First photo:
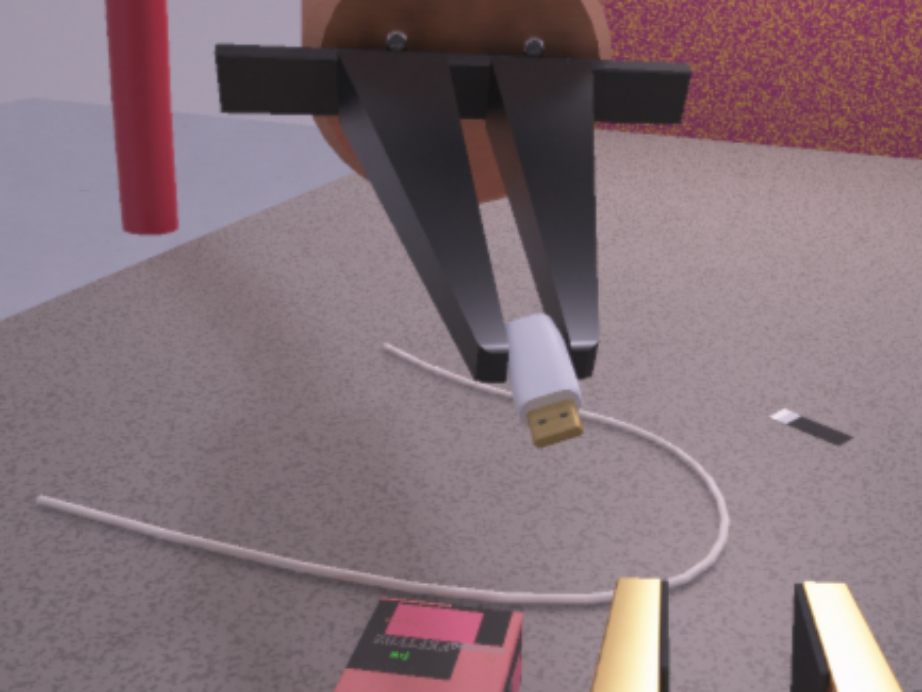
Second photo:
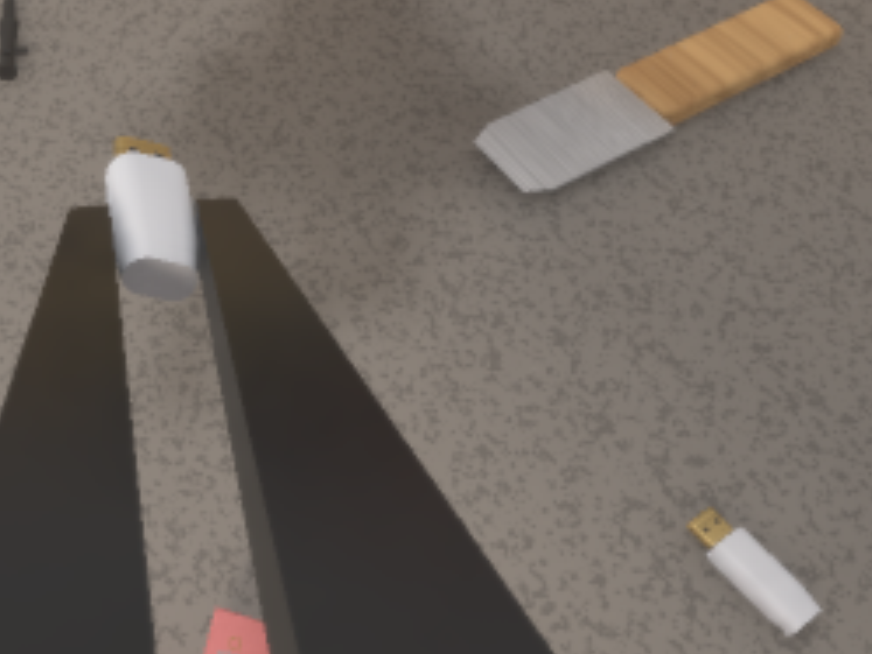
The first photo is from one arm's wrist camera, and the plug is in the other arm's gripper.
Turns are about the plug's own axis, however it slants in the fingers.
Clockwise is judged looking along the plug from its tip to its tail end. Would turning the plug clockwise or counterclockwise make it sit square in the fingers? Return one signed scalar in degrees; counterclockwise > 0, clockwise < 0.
-19
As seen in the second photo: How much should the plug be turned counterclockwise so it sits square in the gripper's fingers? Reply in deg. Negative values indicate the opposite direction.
+19
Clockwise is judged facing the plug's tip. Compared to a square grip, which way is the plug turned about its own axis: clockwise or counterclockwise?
Counterclockwise
